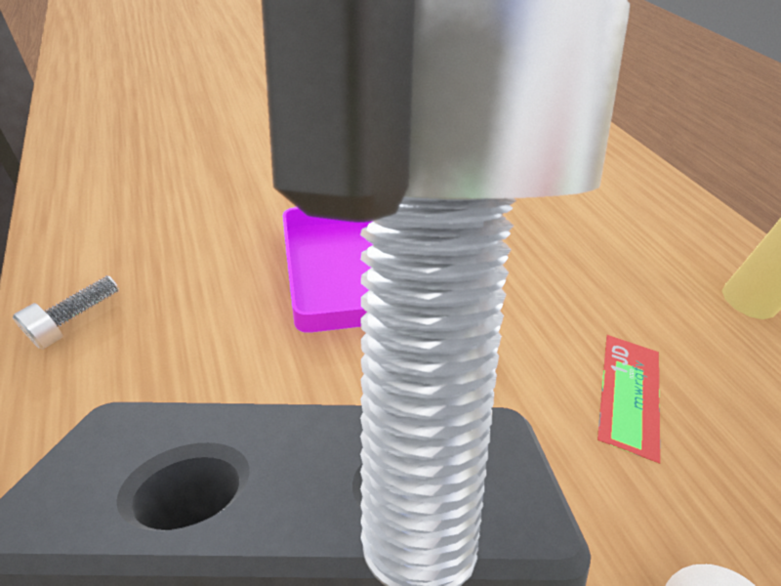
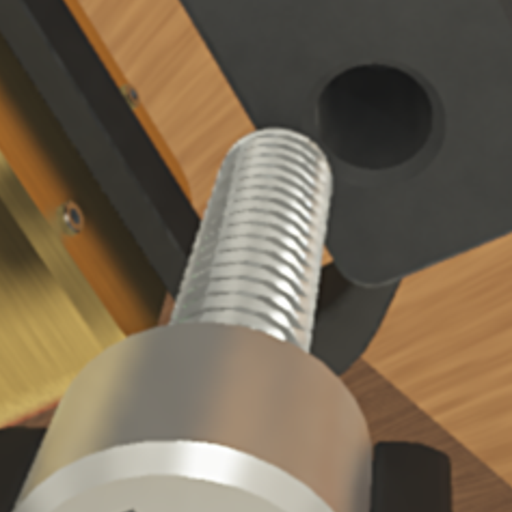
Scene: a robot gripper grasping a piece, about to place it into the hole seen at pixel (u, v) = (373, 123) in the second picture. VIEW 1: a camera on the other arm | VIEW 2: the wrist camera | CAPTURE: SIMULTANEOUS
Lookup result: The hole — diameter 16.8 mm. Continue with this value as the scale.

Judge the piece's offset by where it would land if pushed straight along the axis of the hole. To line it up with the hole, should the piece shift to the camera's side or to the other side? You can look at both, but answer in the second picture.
the camera's side
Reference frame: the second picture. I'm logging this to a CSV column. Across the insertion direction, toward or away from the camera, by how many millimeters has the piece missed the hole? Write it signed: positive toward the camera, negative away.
-8.7
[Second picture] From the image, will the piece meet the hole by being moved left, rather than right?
No
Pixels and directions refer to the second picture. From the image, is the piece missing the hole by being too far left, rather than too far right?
Yes
